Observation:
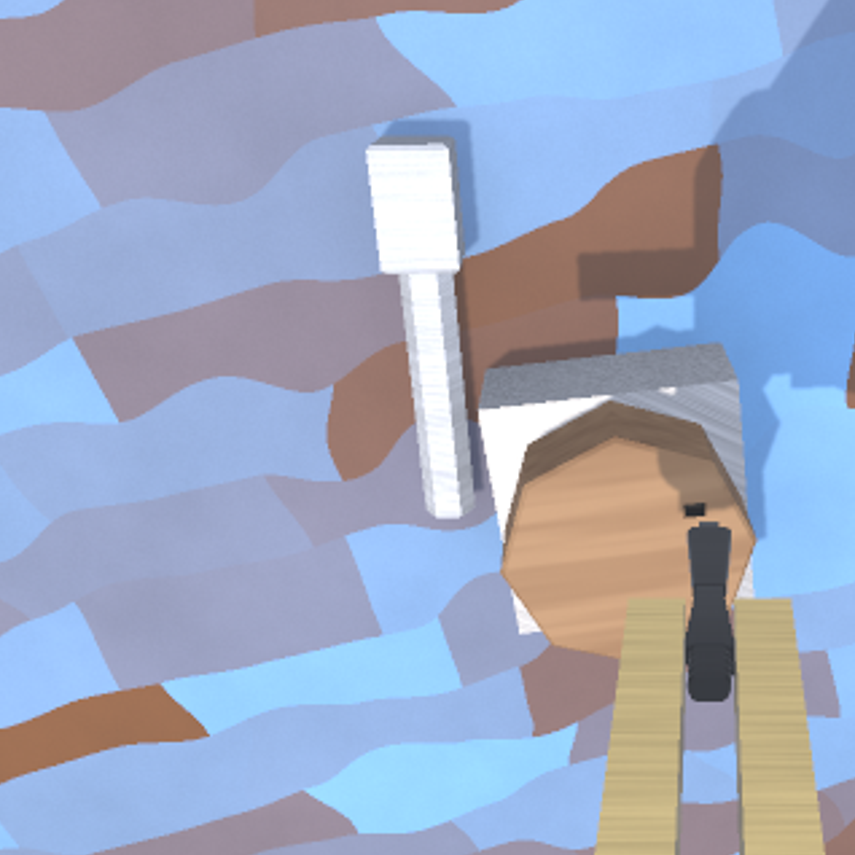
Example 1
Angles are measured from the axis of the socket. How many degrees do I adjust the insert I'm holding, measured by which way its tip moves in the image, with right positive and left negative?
-7°
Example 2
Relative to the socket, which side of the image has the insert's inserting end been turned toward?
Right
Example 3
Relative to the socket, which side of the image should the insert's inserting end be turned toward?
Left
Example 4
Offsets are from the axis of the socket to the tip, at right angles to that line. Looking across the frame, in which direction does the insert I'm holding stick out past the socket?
To the right.
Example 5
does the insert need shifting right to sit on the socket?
no
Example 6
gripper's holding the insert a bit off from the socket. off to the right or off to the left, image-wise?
to the right
